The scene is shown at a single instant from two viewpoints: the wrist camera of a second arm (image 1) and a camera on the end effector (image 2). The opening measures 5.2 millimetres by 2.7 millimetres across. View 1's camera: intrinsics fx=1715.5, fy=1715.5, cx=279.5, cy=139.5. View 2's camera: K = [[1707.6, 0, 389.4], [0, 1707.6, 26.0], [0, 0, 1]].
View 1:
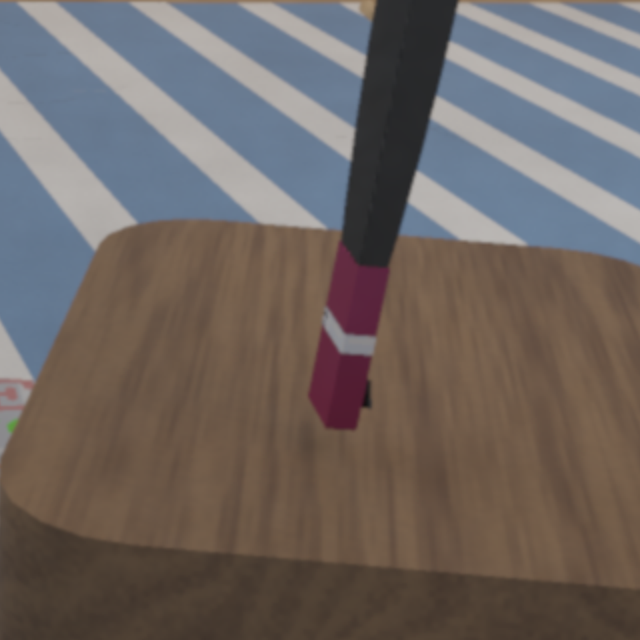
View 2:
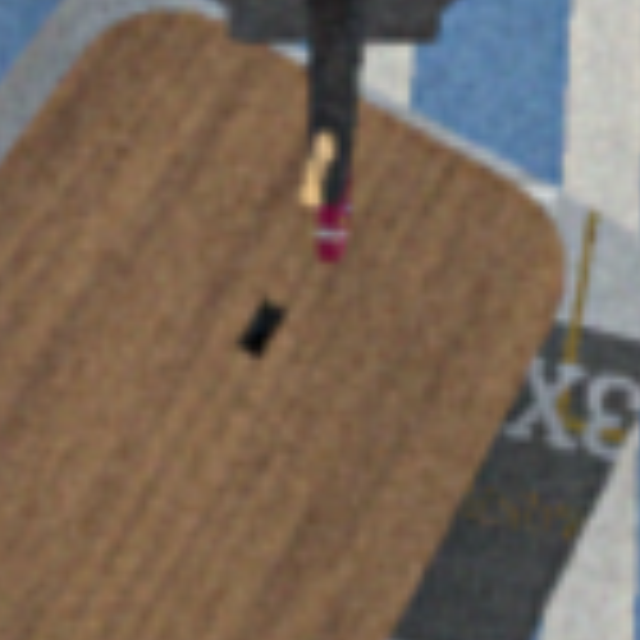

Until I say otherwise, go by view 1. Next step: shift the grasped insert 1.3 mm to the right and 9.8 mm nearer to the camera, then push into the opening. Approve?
Not yet. That move goes the wrong way. Tilt the grasped insert's rear end 6 degrees to the left, pivoting on its tip. Roll it 16 degrees clockwise, as seen from its rear end. Shift the grasped insert 1.3 mm to the right and 9.8 mm further from the camera. Then guide it straight in.
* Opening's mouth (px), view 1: (352, 392)
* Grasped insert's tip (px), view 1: (331, 414)
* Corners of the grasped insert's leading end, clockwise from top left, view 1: (307, 397), (337, 399), (356, 431), (325, 429)
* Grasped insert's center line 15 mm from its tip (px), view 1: (374, 202)
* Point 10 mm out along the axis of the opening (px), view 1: (364, 261)
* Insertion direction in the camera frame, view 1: [-0.07, 0.96, 0.26]
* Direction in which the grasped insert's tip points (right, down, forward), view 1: [-0.18, 0.95, 0.27]
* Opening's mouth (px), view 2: (262, 328)
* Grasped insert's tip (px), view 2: (333, 240)
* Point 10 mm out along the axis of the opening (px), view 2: (268, 290)
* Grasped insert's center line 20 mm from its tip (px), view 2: (335, 134)
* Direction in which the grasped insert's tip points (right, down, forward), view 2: [-0.03, 0.53, 0.85]
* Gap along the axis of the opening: 2.5 mm
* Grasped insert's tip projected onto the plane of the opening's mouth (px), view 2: (331, 249)
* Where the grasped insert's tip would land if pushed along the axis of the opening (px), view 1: (328, 448)

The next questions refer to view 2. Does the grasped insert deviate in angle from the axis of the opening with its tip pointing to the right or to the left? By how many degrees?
Right, 6 degrees
